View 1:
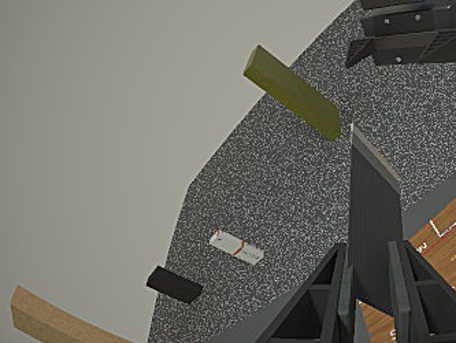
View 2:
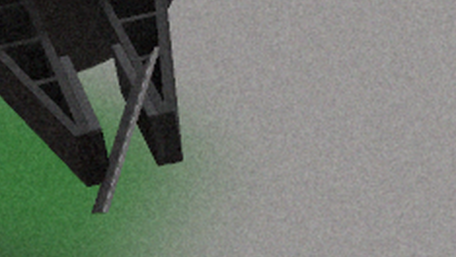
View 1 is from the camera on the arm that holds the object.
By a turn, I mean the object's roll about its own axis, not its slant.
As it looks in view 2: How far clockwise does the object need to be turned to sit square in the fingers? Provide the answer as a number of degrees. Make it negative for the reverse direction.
-32
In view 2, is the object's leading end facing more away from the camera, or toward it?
toward
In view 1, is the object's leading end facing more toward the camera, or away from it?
away
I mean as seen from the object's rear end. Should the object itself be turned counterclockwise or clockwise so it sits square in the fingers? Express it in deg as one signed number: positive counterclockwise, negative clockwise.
-32
